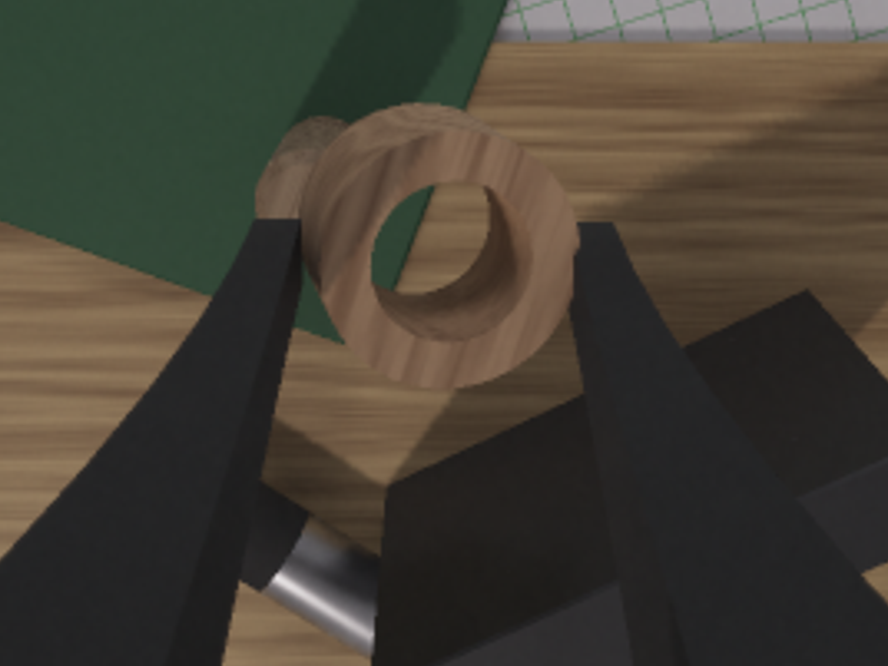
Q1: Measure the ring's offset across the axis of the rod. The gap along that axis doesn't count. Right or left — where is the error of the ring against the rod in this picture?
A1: Right

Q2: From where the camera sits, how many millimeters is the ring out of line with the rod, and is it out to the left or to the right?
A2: 18.6 mm, to the right

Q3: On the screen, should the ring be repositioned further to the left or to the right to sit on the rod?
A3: It should be repositioned further to the left.

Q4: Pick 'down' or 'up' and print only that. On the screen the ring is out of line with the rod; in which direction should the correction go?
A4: down

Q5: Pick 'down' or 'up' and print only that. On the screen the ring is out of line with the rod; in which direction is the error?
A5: up

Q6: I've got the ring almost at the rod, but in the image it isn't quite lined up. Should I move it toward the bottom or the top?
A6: bottom

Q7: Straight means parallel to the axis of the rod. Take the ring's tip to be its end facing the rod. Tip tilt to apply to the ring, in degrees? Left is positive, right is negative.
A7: -13°

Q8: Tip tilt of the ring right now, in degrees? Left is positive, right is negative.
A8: +13°

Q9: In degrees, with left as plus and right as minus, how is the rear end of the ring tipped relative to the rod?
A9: -13°
